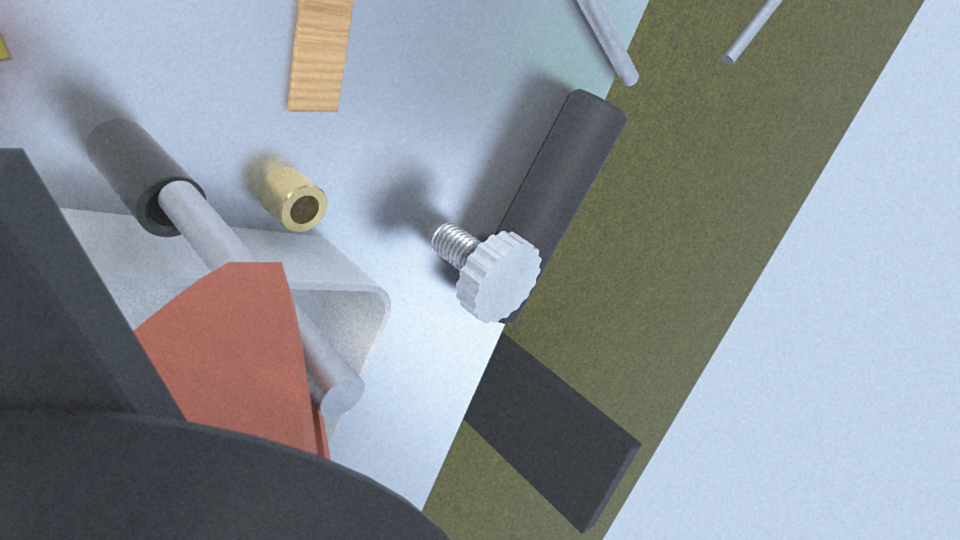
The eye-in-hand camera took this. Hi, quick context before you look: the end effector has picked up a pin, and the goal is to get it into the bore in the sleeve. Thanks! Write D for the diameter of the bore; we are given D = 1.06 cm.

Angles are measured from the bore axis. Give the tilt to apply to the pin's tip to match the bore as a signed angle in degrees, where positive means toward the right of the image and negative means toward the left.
-2°
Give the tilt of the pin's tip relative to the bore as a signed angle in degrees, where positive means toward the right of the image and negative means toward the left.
+2°
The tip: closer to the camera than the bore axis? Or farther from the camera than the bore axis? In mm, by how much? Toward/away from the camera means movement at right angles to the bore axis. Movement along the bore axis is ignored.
closer, 3.7 mm
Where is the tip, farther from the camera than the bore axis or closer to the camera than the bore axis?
closer
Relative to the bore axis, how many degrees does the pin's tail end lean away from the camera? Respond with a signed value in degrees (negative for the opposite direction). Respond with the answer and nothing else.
2
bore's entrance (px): [173, 208]
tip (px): [178, 197]
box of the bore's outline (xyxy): [149, 187, 196, 228]
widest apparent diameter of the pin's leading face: 39 px
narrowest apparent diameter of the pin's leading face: 32 px
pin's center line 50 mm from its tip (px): [282, 323]
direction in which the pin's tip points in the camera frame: [-0.65, -0.53, 0.54]
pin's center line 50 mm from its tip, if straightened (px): [285, 314]
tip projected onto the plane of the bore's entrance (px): [172, 191]
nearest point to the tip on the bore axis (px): [178, 214]
